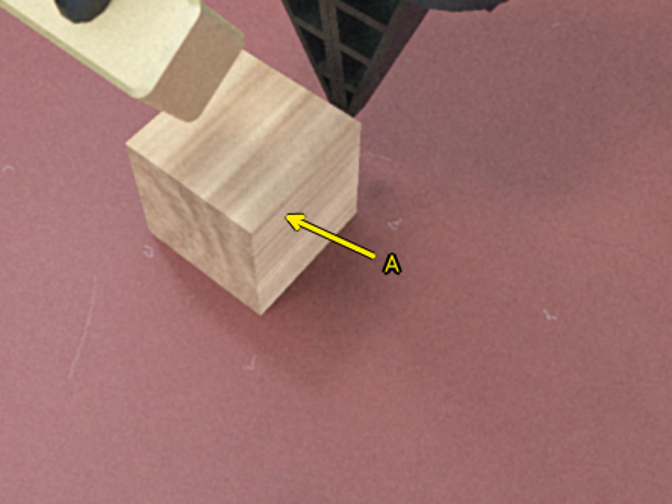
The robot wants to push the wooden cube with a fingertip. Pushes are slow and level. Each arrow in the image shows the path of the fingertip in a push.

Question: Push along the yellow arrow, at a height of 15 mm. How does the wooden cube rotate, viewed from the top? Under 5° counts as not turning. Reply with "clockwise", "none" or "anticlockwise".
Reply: none
